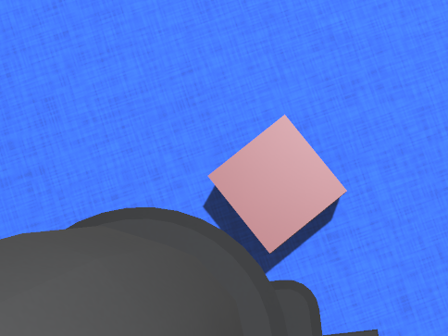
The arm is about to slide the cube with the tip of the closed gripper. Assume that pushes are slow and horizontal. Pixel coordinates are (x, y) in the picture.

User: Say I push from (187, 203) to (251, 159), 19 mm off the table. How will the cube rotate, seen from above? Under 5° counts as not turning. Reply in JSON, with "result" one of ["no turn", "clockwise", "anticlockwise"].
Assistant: {"result": "clockwise"}
